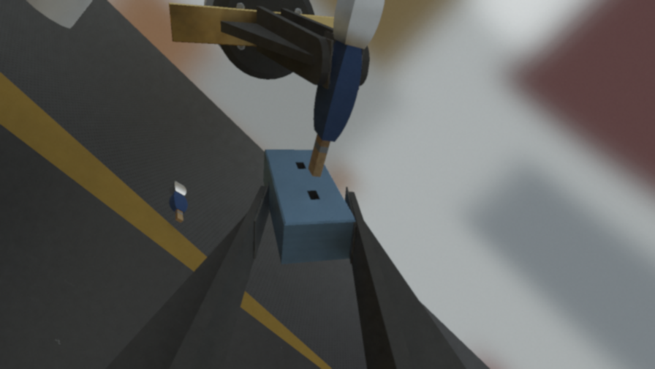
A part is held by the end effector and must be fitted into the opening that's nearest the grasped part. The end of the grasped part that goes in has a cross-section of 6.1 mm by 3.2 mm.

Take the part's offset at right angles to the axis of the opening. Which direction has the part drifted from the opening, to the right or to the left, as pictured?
It has drifted to the left.
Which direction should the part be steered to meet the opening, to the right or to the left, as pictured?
It should be steered to the right.
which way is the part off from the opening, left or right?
left
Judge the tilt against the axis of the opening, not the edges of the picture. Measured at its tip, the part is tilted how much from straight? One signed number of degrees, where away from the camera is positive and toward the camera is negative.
-2°
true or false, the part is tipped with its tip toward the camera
true
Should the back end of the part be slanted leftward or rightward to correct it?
It should be slanted leftward.
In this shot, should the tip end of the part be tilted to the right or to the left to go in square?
It should be tilted to the right.
